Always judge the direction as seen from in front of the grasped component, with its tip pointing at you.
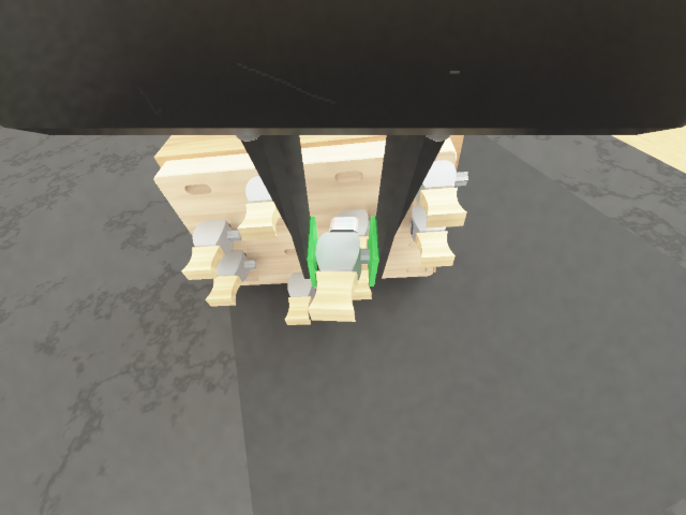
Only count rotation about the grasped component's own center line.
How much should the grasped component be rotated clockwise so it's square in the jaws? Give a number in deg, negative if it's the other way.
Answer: -5
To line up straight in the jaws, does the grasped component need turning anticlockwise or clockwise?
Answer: anticlockwise
